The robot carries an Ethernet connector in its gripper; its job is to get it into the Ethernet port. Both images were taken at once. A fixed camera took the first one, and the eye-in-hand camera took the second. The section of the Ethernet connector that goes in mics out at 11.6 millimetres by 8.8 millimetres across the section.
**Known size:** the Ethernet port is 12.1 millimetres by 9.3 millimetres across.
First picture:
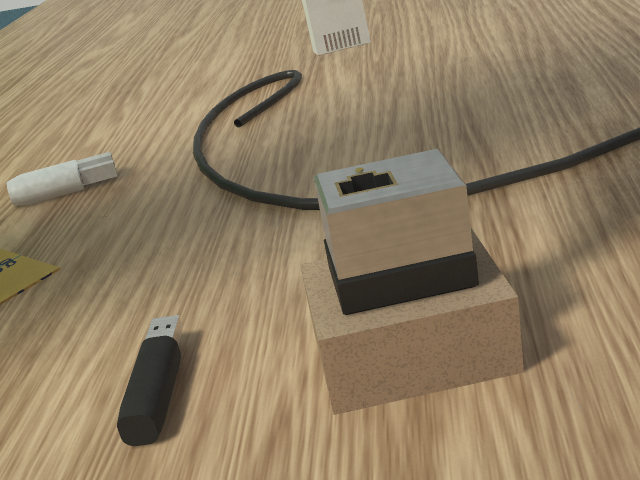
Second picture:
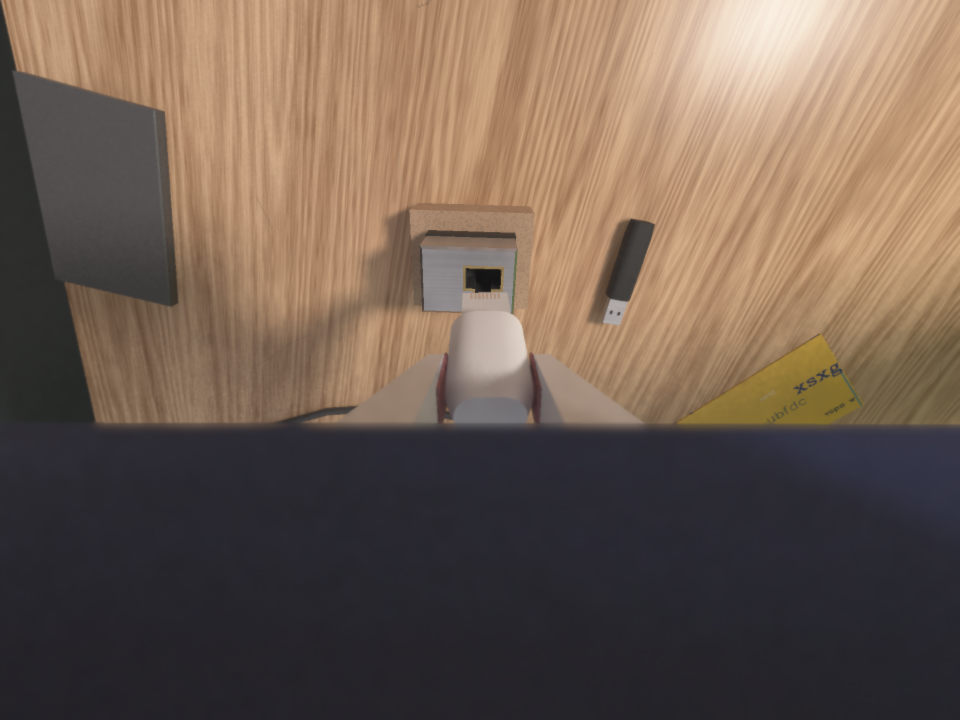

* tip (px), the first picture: (341, 48)
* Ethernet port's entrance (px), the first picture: (365, 183)
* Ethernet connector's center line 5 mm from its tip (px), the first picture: (336, 24)
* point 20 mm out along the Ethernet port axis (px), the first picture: (352, 103)
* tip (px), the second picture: (485, 303)
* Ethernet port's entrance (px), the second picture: (483, 278)
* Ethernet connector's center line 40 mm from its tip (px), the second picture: (489, 399)
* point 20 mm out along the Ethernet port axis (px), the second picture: (482, 297)
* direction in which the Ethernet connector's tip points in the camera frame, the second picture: [-0.01, -0.55, 0.83]
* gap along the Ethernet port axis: 33.6 mm
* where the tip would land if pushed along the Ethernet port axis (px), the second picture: (485, 270)
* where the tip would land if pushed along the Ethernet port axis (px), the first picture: (364, 189)

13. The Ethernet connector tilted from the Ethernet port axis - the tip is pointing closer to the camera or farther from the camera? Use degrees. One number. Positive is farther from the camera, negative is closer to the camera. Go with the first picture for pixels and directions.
-6

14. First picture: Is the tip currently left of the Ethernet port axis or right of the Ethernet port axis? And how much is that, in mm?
left, 0.5 mm

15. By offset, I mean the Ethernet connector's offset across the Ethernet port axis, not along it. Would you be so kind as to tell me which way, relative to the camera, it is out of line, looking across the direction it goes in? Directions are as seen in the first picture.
Toward the camera

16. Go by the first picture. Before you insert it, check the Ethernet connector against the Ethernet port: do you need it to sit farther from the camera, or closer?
Farther

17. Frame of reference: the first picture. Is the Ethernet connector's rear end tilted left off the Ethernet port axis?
yes

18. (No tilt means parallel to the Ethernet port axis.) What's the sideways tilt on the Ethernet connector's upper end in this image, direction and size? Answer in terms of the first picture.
Left, 3°

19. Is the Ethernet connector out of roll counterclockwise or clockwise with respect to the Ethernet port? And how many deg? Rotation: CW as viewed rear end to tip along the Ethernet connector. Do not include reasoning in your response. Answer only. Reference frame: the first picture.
counterclockwise, 2°

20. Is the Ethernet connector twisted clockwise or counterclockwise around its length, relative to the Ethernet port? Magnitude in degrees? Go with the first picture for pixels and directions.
counterclockwise, 2°

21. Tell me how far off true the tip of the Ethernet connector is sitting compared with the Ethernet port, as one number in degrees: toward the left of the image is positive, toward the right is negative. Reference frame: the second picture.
2°

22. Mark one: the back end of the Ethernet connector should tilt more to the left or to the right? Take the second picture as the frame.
left
